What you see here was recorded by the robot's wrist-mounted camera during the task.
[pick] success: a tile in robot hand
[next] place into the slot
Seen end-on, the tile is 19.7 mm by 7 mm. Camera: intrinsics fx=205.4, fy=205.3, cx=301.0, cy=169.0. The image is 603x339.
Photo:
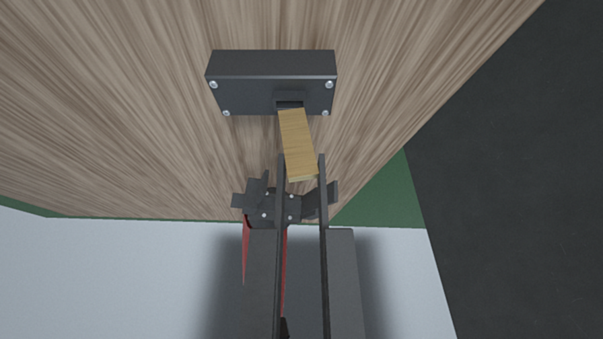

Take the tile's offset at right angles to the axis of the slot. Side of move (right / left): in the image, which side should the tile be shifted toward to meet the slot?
Left

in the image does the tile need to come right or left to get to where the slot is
left

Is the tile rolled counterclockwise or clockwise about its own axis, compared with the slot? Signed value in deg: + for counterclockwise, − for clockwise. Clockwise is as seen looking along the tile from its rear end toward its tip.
0

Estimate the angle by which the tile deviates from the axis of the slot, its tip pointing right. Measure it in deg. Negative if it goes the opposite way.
-10

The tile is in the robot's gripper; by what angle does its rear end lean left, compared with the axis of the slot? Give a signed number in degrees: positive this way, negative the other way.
-10

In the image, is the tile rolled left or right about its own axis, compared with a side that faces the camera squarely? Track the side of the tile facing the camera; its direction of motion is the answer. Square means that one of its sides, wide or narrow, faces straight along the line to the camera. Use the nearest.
right

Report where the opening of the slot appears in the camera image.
(289, 105)

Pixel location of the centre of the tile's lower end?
(291, 112)

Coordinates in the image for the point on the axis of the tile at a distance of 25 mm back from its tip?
(296, 139)

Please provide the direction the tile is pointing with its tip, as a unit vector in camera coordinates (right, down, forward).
[-0.16, -0.88, 0.45]

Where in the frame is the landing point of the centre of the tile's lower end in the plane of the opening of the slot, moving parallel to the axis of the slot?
(291, 105)
